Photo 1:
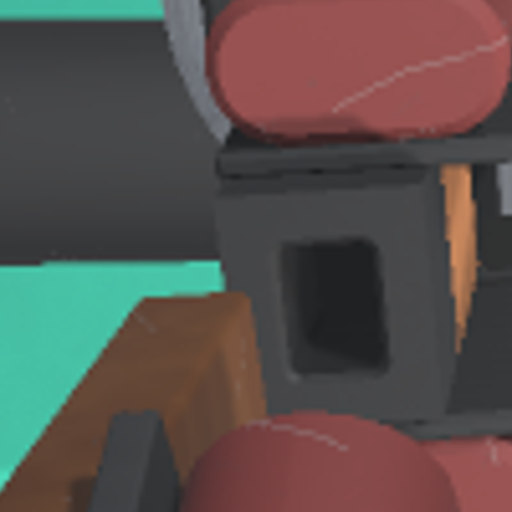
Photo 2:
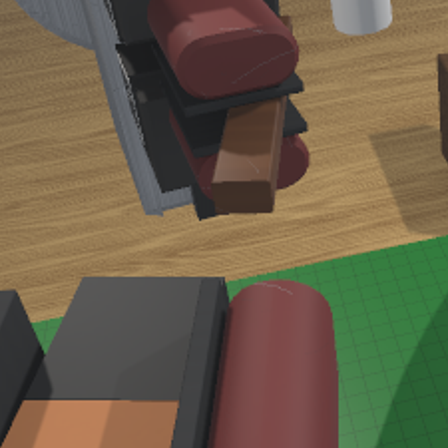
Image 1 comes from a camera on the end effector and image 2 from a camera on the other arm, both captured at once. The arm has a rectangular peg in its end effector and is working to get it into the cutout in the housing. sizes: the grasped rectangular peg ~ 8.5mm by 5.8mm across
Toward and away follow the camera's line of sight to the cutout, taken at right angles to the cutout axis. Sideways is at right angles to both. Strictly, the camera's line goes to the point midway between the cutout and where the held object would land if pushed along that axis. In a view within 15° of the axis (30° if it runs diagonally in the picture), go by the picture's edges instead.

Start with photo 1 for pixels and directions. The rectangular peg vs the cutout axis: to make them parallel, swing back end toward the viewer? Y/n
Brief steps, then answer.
Tip at (204, 370)
10 mm back along its center line: (159, 445)
If it were straight, that would be at (165, 429)
The difference has a component of 17.8 px away from the viewer
At about 20.17 px/mm, that's 17.8 / 20.17 = 0.9 mm
Its back end leans asin(0.9 / 10) = 5° that way, so its tip points toward the viewer
So: yes
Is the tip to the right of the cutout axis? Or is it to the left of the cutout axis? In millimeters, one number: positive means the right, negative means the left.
-4.6
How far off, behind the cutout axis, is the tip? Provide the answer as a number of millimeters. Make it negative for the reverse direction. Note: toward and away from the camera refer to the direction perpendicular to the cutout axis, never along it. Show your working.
Photo 1: tip at (204, 370), cutout at (330, 310)
Photo 2: tip at (242, 198), cutout at (165, 318)
Let g be the gap along the axis, d the offset away from photo 1's camera, and s the offset to the right in photo 1
s ≈ -4.6 mm
In photo 1 it looks 5.5 mm out along the axis: 0.28 g + 0.96 d + 0.06 s = 5.5
In photo 2 it looks 19.3 mm out along the axis: 0.75 g - 0.55 d + 0.35 s = 19.3
Solving: g = 26.6 mm, d = -1.7 mm
So: -1.7
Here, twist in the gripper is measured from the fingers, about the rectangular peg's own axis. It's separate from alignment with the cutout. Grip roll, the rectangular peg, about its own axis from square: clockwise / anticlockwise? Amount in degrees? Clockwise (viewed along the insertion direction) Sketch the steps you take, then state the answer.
Across its tip, its midline runs from (147, 374) to (260, 366)
Square in the fingers, that would run from (146, 373) to (260, 366)
So it's rolled about 1° anticlockwise
So: 1 deg anticlockwise
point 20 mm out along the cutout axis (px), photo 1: (286, 401)
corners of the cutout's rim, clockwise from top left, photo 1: (275, 248), (371, 242), (384, 371), (290, 378)
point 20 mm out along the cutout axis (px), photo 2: (202, 210)
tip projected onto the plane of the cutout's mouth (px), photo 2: (203, 335)
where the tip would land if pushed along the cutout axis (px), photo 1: (278, 255)
